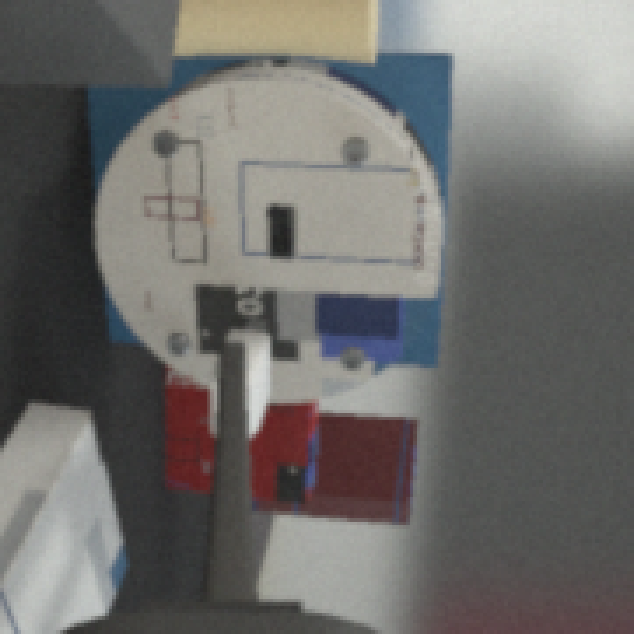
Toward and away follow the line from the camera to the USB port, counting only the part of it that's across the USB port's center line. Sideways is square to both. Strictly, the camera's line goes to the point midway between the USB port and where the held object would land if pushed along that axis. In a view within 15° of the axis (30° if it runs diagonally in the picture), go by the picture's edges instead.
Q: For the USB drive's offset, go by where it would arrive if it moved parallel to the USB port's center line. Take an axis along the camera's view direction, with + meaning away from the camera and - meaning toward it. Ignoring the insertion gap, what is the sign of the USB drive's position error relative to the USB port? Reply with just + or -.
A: +
